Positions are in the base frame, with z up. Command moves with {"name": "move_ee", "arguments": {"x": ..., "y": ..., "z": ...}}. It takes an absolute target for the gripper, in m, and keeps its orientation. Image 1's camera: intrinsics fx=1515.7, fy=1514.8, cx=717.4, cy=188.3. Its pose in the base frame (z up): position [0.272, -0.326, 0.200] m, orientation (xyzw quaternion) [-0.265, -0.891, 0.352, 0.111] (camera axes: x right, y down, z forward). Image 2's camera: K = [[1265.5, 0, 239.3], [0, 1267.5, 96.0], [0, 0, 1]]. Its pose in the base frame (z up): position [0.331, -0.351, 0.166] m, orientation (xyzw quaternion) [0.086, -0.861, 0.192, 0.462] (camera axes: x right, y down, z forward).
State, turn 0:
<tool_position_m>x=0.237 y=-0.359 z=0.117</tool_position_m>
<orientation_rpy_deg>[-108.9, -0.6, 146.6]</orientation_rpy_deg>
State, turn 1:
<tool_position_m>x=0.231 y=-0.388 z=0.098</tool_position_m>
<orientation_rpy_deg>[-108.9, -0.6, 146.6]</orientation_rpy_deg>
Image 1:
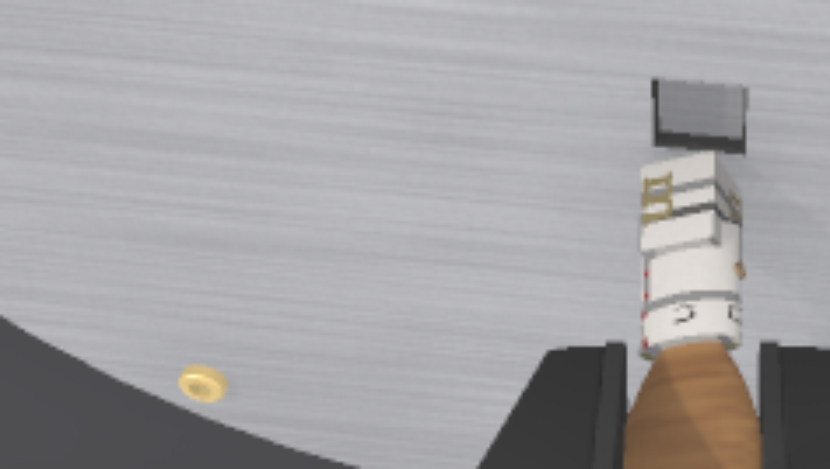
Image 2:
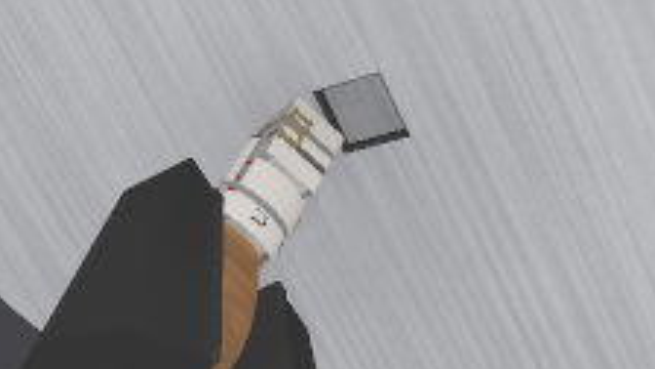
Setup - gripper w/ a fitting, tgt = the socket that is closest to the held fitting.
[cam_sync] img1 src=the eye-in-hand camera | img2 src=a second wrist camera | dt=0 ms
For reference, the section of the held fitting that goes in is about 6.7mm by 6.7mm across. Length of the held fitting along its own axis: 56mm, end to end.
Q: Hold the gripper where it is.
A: {"name": "move_ee", "arguments": {"x": 0.231, "y": -0.388, "z": 0.098}}
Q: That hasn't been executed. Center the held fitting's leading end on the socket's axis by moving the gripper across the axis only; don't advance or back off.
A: {"name": "move_ee", "arguments": {"x": 0.231, "y": -0.388, "z": 0.104}}
